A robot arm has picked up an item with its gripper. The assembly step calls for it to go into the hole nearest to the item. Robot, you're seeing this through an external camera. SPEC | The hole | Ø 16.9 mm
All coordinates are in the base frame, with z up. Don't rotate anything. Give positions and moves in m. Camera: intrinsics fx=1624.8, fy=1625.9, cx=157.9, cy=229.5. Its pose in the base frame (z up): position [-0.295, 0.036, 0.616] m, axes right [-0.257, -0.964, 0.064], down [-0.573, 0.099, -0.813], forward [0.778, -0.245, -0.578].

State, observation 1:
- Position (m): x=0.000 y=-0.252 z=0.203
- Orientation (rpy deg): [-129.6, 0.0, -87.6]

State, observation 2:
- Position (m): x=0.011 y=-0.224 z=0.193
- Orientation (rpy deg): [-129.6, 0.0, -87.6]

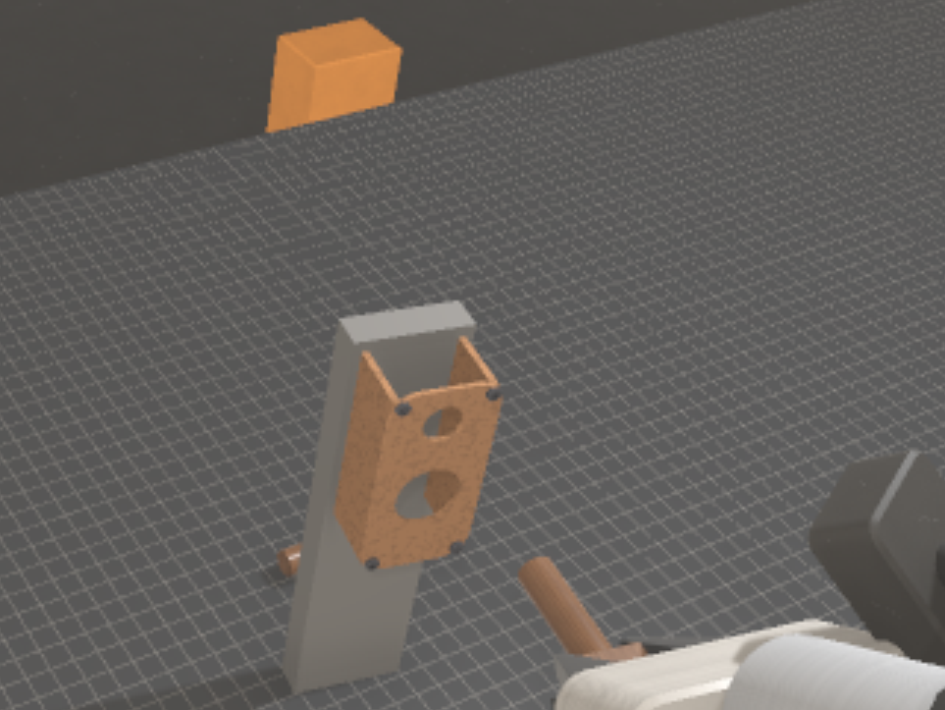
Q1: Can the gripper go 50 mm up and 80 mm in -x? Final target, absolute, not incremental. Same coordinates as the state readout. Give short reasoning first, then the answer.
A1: Now at x=0.011 y=-0.224 z=0.193
Move by x=-0.080 y=0.000 z=0.050
x: 0.011 - 0.080 = -0.069
y: -0.224 + 0.000 = -0.224
z: 0.193 + 0.050 = 0.243
Final answer: x=-0.069 y=-0.224 z=0.243
